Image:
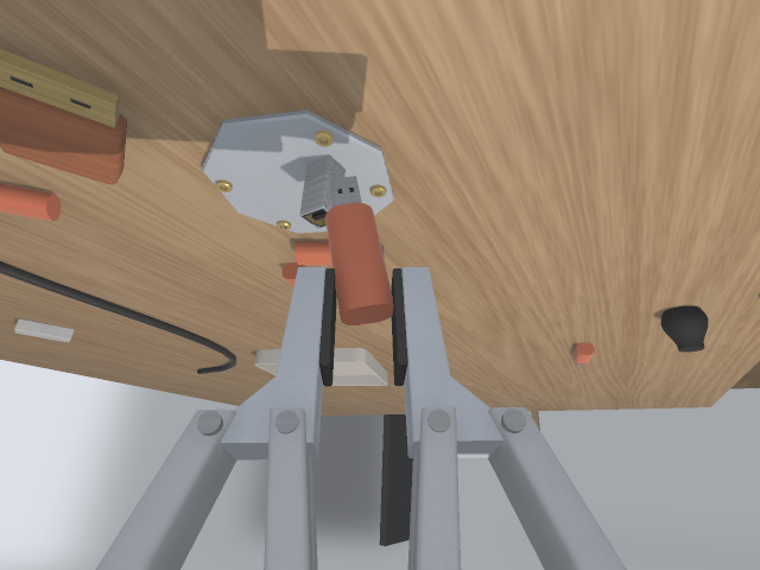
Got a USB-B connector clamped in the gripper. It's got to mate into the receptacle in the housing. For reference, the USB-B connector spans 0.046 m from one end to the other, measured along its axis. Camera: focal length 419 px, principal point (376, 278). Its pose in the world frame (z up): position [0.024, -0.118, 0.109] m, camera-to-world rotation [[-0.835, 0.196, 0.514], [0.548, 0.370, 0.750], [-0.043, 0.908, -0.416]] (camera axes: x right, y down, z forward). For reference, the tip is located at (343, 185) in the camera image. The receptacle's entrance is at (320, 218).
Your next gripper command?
Tilt the USB-B connector's tail end 11 degrees left and 8 degrees away from the camera, pivoting on its tip. Twist it 35 degrees counterclockwise, as seen from its tail end. Shift the USB-B connector 0.0066 m left and 0.0233 m away from the camera. Then slide it straight in.
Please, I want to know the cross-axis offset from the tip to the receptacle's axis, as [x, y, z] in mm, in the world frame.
[20.6, 12.8, 0.0]
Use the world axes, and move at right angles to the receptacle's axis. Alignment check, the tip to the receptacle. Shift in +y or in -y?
+y
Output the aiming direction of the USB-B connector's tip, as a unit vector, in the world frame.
[0.24, -0.04, -0.97]
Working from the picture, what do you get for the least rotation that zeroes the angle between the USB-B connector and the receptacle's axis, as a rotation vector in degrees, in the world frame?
[2, 14, 0]
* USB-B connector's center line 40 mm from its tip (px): (364, 296)
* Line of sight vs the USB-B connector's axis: 47 degrees
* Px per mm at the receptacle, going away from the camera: 1.5
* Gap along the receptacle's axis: 0.0013 m
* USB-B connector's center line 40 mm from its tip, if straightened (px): (332, 304)
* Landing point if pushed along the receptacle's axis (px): (344, 181)
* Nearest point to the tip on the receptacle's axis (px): (320, 221)
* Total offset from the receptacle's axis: 0.0242 m
